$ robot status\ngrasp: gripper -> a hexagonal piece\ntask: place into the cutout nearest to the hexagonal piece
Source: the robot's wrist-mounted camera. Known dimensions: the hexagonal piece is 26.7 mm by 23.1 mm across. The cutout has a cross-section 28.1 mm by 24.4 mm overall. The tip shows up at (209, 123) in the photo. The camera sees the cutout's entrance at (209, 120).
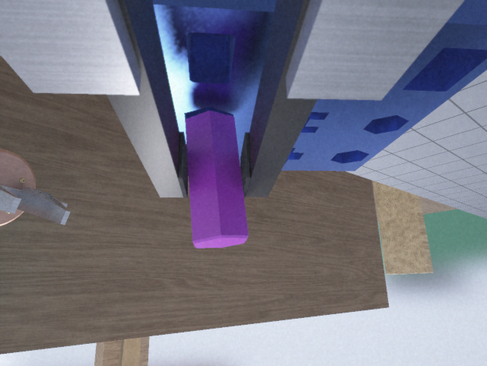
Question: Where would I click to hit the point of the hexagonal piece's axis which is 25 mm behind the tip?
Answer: (214, 171)
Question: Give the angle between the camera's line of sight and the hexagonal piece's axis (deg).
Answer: 60.7
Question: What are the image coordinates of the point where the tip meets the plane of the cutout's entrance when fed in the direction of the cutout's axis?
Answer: (209, 113)
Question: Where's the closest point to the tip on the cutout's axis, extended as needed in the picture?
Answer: (208, 130)
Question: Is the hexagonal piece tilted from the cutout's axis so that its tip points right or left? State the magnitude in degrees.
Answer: 4.9° left
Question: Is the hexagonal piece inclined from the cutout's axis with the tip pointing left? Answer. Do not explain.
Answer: Yes
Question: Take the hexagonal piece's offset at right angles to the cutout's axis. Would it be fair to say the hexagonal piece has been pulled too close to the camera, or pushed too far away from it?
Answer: pulled
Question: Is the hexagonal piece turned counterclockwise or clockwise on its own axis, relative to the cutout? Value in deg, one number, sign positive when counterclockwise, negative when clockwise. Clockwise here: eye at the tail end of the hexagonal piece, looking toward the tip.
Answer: 1.5
